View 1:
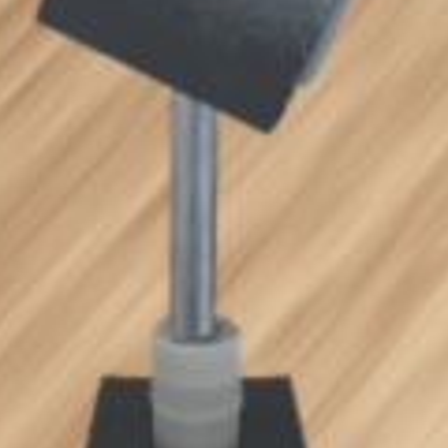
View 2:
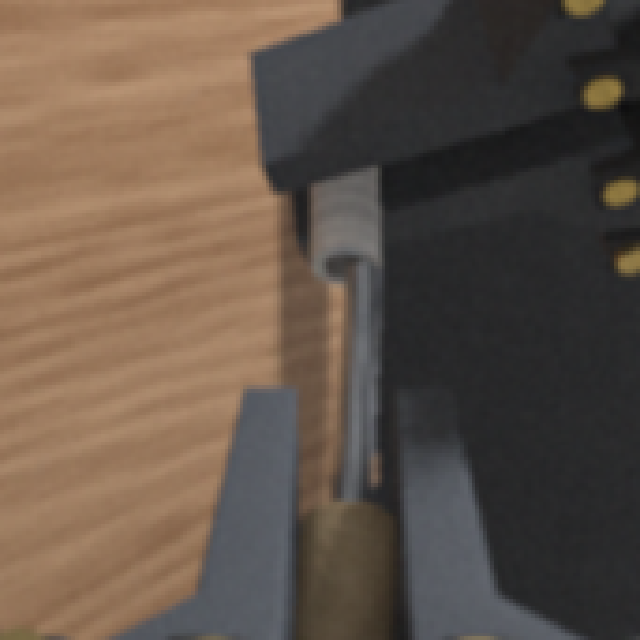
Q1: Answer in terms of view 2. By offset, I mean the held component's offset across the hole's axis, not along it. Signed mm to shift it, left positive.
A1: 2.3 mm
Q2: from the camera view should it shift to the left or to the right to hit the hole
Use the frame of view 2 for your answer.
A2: to the left
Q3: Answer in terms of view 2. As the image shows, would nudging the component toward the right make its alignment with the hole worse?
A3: Yes
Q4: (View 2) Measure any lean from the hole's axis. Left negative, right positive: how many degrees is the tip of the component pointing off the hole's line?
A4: 3°
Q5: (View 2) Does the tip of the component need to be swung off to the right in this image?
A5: No.
